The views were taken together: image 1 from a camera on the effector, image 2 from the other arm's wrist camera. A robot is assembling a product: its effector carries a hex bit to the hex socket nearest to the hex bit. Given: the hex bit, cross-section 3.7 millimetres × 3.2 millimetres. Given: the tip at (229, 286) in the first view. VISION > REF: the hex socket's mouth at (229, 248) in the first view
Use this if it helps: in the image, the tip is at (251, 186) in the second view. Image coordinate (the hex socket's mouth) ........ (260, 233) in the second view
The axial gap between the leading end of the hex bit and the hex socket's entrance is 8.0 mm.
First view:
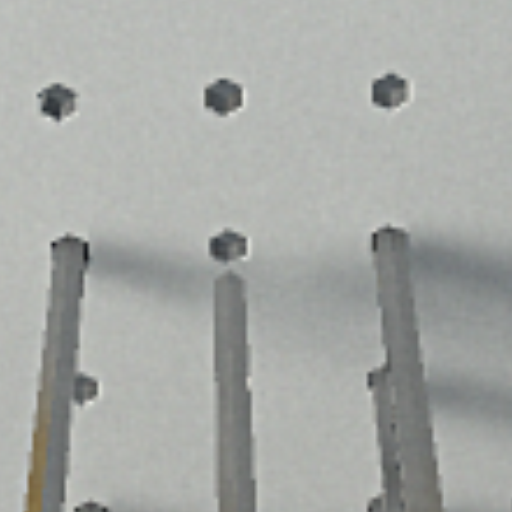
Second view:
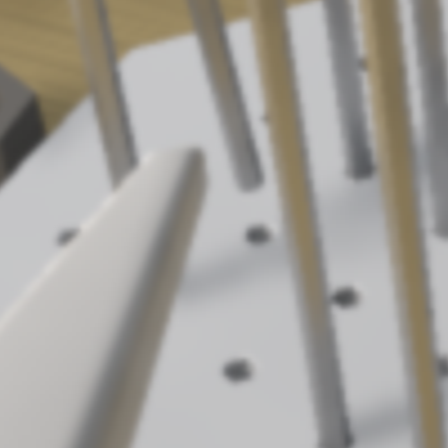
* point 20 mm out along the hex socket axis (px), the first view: (230, 348)
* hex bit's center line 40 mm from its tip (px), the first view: (235, 459)
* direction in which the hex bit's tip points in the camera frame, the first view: [0.00, -0.45, 0.89]
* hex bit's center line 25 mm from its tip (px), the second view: (207, 16)
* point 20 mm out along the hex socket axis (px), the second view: (239, 112)
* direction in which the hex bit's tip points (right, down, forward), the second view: [0.14, 0.86, 0.49]
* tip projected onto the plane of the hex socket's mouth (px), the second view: (259, 233)
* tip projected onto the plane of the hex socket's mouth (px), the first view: (228, 248)

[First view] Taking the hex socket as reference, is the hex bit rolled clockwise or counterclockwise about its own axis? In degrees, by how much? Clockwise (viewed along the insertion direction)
Unclear from this view: probably between 16 degrees clockwise and 20 degrees counterclockwise. A closer look or another angle would help.

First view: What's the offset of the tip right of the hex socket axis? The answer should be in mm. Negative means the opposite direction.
-0.1

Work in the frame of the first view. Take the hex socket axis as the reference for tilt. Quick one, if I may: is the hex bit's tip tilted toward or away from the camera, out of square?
Away

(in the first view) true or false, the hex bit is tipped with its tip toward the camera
false

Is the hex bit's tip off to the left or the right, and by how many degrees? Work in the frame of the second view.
The right, 4°
